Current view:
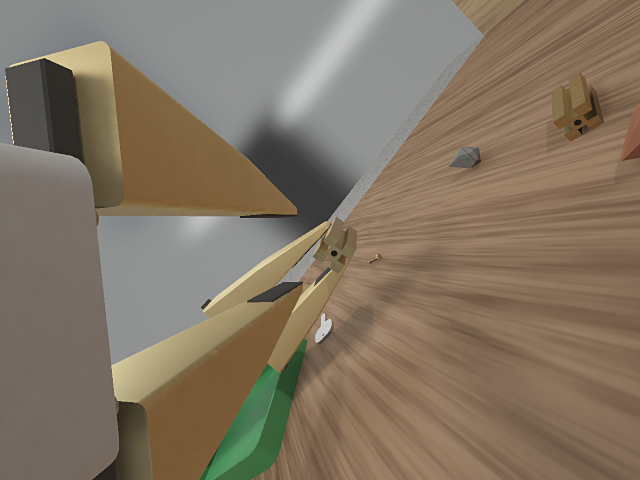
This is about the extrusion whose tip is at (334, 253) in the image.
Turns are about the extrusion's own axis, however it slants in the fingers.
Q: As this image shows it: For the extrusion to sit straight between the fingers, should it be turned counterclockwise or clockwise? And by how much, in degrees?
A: Clockwise, 7 degrees

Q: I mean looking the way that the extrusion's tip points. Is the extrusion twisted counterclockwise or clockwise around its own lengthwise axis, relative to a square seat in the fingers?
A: Clockwise

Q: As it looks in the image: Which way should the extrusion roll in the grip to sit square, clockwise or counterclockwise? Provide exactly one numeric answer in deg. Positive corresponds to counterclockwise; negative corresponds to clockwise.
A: -7
